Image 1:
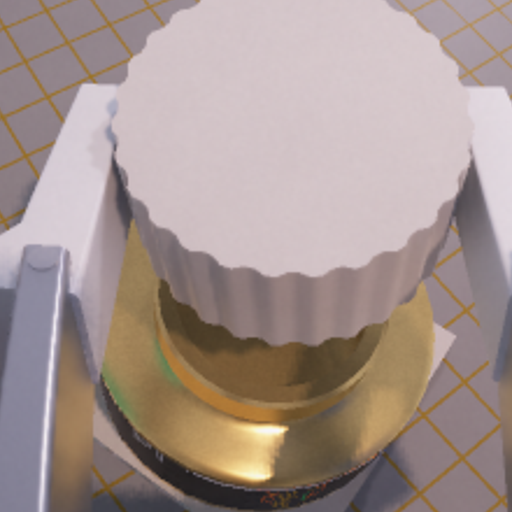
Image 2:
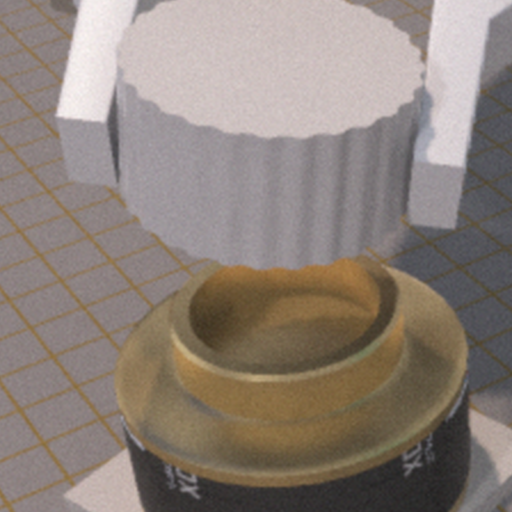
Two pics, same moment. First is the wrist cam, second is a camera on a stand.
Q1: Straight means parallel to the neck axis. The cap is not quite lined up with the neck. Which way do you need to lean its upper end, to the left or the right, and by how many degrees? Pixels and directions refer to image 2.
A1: To the left, 8.1°

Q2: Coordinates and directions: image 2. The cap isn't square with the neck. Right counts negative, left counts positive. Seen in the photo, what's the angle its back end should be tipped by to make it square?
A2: 8.1°

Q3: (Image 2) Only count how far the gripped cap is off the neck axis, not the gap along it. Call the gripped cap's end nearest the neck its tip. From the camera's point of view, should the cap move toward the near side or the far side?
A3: Toward the far side.

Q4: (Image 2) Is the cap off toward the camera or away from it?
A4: toward

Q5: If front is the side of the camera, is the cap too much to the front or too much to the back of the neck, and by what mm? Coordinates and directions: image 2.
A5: Too much to the front, 4.9 mm.

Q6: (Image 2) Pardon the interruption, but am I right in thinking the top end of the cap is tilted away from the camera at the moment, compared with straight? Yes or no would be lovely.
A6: No

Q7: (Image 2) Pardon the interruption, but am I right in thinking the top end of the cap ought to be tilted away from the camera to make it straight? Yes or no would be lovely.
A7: Yes
